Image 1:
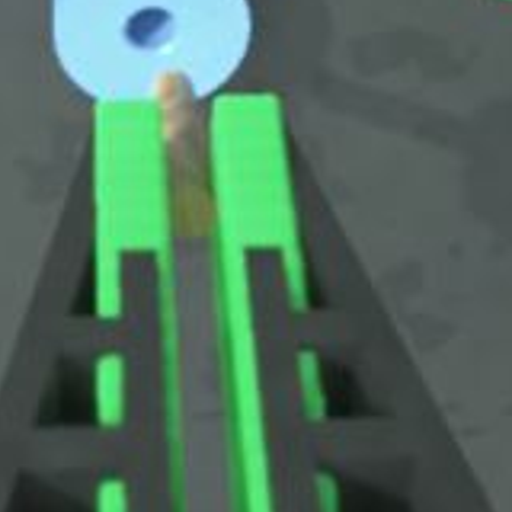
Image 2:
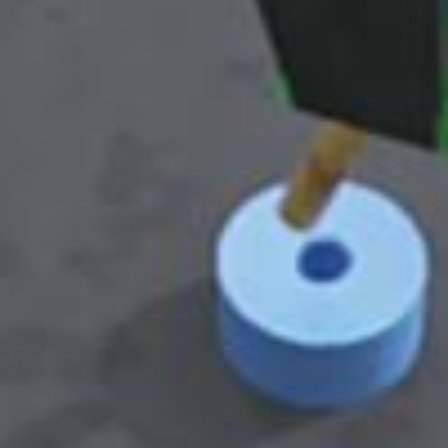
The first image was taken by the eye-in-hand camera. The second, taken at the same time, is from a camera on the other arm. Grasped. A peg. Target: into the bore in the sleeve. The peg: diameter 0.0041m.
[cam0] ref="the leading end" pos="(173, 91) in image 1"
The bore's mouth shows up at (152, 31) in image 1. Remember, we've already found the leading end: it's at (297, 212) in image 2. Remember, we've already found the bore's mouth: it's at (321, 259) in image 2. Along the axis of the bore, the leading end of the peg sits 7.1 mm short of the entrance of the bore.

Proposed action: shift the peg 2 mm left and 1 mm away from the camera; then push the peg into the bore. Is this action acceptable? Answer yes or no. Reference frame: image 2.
No. That move goes the wrong way. Swing the peg's tail end 17.7° left and 6.7° away from the camera, pivoting on its leading end. Move the peg 2 mm right and 1 mm away from the camera. Then push it straight in.
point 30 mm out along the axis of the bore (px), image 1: (173, 246)
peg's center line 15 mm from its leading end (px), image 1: (181, 147)
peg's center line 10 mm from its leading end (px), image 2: (334, 151)
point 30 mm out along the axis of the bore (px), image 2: (329, 23)
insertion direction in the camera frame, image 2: [0.01, 0.77, 0.64]
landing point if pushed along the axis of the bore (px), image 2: (296, 264)
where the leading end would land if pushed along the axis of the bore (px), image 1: (168, 45)
